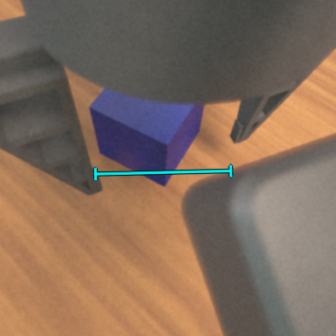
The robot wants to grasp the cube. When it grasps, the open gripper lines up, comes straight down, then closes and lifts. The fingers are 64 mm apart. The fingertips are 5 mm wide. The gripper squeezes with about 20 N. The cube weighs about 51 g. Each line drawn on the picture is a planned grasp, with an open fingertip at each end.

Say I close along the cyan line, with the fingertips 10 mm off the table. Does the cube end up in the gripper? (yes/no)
no
